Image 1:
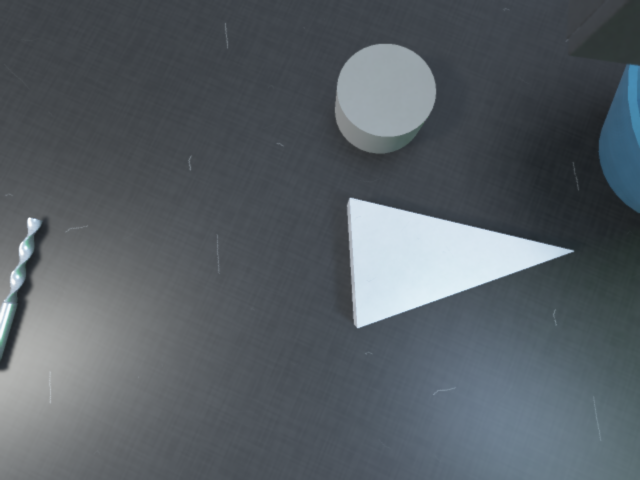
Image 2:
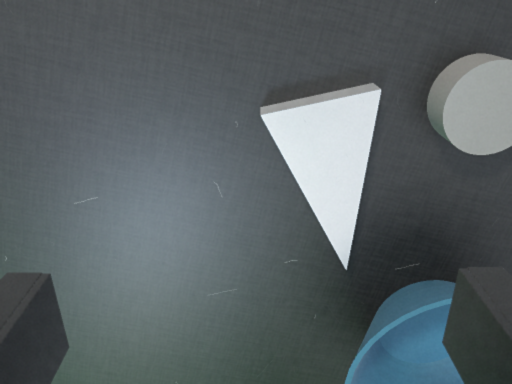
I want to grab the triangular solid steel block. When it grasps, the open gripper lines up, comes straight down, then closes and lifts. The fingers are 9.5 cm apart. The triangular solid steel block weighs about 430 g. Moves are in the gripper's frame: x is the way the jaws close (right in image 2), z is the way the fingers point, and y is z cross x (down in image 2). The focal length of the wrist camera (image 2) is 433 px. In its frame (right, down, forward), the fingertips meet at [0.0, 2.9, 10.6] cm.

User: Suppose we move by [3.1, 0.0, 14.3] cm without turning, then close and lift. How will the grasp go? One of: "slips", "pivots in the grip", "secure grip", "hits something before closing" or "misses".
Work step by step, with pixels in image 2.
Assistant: Open fingertips: [224, 132] and [398, 130]
Their height above the table: 0.9 cm
Way in: clear.
The fingers overlap it by 0.8 cm from their tips.
Width at the pads: 5.9 cm
Once gripped, the pads press on it head-on.
Weight: about 430 g
Center of mass: [327, 160], 1.8 cm horizontally from the middle of where it's gripped
The pads can hold that.
Answer: secure grip

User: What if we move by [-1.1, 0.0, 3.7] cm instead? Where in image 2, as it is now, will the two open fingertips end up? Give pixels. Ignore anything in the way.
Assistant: [73, 233] and [368, 230]

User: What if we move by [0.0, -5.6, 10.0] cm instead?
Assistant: [132, 30] and [371, 28]

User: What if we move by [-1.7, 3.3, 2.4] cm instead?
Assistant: [59, 343] and [349, 339]

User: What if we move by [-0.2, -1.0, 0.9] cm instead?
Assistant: [58, 253] and [431, 249]

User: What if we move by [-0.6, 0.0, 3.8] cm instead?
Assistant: [90, 231] and [383, 228]

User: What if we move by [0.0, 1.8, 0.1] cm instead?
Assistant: [76, 361] and [434, 357]
